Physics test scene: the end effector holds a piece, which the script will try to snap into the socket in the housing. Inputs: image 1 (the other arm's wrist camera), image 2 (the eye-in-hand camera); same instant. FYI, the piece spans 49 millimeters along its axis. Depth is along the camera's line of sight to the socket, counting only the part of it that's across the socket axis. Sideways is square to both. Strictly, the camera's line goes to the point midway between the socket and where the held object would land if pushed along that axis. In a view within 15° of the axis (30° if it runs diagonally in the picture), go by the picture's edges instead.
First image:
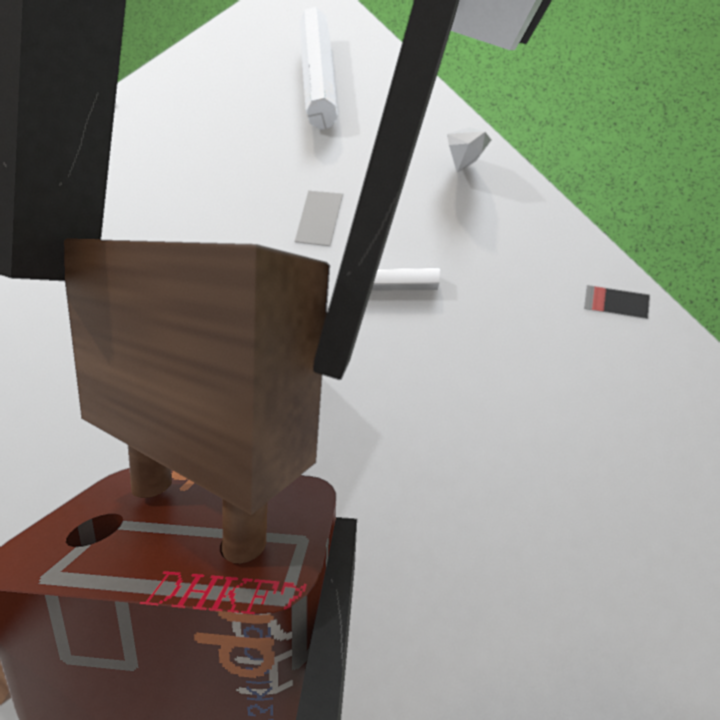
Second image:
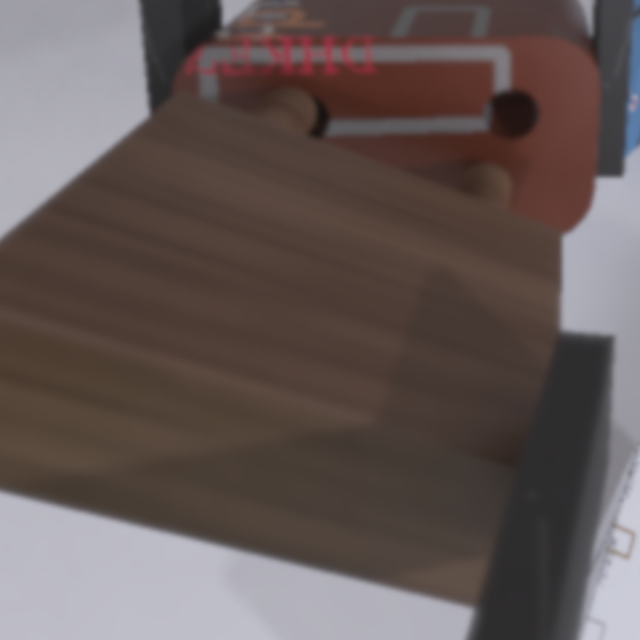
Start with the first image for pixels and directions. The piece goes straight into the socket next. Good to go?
No. Swing the piece's back end 2 deg left, pivoting on its leading end. Roll it 24 deg counterclockwise, as seen from its back end. Shift the piece 4.2 mm left and 1.9 mm closer to the camera. Then push it straight in.

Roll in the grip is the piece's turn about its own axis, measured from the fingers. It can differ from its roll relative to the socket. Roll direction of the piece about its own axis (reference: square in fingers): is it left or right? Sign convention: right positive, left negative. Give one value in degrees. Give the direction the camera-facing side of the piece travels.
-24
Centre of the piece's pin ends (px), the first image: x=194, y=515
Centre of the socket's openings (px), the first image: x=169, y=535
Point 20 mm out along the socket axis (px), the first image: x=157, y=434
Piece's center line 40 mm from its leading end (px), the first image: x=187, y=308
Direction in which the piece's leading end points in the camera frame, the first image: [-0.10, 0.97, 0.22]
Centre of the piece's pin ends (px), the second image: x=390, y=148
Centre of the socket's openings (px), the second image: x=408, y=117
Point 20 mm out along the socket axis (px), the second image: x=380, y=196
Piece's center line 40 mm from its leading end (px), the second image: x=282, y=373
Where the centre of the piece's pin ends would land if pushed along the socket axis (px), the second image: x=391, y=145
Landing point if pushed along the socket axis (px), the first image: x=194, y=519
